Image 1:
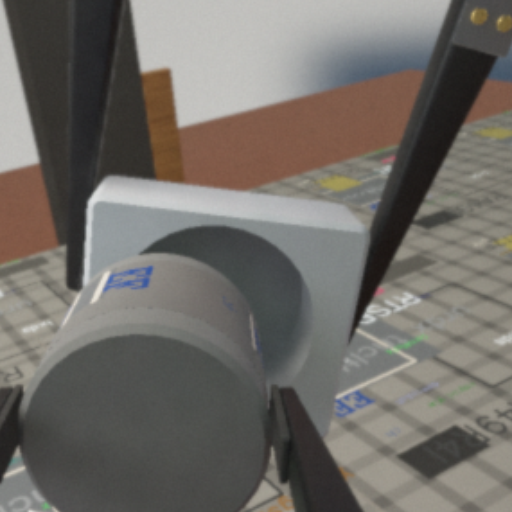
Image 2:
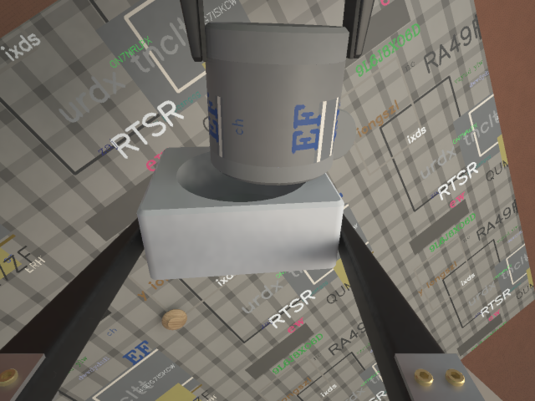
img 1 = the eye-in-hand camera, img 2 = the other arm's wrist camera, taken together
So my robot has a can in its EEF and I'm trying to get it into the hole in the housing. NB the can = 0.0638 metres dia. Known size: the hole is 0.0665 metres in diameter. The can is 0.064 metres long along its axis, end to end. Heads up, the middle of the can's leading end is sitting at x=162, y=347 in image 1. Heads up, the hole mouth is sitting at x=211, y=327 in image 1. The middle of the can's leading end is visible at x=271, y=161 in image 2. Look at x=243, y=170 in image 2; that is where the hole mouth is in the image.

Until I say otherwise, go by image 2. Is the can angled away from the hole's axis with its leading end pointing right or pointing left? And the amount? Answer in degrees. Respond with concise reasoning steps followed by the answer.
Leading end at x=271, y=161
50 mm back along its center line: x=275, y=59
If it were straight, that would be at x=272, y=59
The difference has a component of 2.3 px right
At about 2.17 px/mm, that's 2.3 / 2.17 = 1.1 mm
Its tail end leans asin(1.1 / 50) = 1° that way, so its leading end points left
=> 1 degree left
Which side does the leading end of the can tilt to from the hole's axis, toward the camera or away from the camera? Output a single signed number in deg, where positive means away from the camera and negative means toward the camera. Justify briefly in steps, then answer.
If it were straight, the can would be seen about 68° from end-on
It's seen about 69° from end-on
Its tail end leans 69 - 68 = 1° away from the camera, so its leading end points toward the camera
=> -1
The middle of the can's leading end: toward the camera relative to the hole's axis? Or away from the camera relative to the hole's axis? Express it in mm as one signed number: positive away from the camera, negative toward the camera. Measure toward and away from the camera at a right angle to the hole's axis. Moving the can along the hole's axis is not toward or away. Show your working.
Image 2: leading end at x=271, y=161, hole at x=243, y=170
Image 1: leading end at x=162, y=347, hole at x=211, y=327
Let g be the gap along the axis, d the offset away from image 2's camera, and s the offset to the right in image 2
s ≈ 14.6 mm
In image 2 it looks 4.5 mm out along the axis: 0.91 g + 0.4 d - 0.02 s = 4.5
In image 1 it looks 5.8 mm out along the axis: 0.35 g + 0.91 d - 0.23 s = 5.8
Solving: g = 1.0 mm, d = 9.7 mm
=> +9.7
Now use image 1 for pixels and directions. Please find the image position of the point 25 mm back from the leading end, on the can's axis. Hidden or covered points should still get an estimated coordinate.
x=156, y=379
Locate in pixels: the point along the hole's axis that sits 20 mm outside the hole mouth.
x=212, y=350
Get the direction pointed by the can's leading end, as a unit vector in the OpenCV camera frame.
[0.01, -0.43, 0.90]
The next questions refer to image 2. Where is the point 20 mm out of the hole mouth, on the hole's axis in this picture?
x=242, y=131
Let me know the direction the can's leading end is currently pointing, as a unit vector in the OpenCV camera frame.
[-0.03, 0.88, 0.48]
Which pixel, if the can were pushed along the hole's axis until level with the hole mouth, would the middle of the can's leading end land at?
x=271, y=162
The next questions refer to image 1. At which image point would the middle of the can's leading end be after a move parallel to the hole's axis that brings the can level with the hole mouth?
x=162, y=346
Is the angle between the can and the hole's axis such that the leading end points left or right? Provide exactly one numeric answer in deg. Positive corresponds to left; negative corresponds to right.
-1
